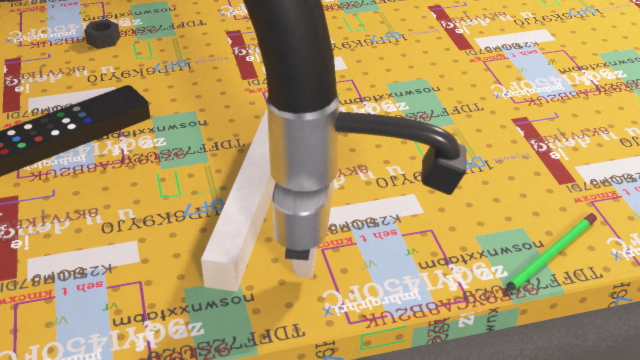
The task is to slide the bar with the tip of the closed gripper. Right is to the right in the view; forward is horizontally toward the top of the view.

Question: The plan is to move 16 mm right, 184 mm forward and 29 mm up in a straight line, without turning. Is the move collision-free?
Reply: Yes.
